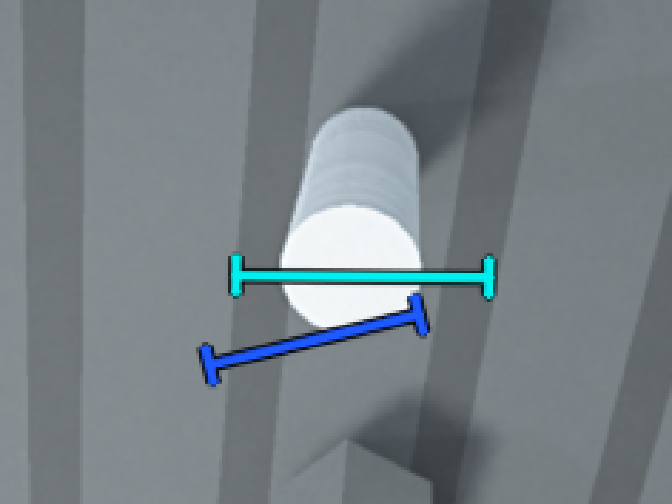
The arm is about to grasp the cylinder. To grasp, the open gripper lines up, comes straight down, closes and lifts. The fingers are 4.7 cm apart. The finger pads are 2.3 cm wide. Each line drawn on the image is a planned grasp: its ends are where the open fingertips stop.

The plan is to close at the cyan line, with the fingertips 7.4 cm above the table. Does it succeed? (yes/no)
no
